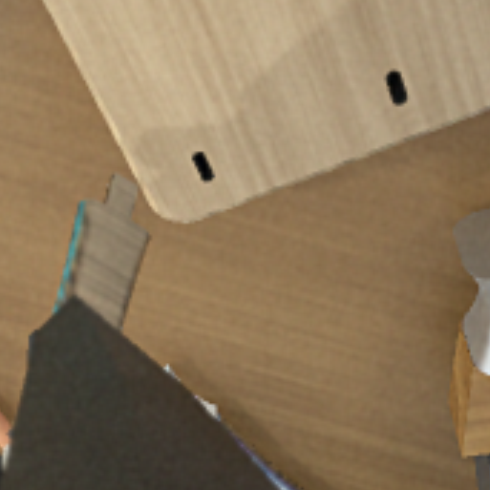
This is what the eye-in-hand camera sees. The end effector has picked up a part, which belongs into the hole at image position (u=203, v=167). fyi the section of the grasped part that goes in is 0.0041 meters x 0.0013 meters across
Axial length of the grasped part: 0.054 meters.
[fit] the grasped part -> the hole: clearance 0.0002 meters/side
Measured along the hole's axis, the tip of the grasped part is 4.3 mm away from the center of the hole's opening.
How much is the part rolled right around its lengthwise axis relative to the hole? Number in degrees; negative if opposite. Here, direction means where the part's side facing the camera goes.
-29

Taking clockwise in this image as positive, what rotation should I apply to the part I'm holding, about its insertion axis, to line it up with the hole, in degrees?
+29°

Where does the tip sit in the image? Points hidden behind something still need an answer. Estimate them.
[124, 182]

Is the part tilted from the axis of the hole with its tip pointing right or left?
Right

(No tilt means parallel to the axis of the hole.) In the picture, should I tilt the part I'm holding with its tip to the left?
Yes

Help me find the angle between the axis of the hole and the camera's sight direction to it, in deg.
27°

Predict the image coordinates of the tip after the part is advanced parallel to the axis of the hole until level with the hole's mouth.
[128, 166]

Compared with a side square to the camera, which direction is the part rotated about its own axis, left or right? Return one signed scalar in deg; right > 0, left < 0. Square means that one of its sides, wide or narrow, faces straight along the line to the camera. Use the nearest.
21

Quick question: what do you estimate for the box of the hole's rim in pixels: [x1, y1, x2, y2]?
[192, 151, 214, 181]

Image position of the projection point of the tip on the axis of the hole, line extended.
[202, 182]

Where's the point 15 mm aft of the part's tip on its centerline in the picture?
[102, 266]

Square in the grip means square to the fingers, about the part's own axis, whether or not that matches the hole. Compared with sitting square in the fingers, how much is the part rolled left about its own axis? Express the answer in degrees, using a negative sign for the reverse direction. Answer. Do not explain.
12

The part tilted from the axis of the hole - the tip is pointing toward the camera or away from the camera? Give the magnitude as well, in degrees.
Toward, 13°

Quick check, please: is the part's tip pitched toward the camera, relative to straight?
Yes
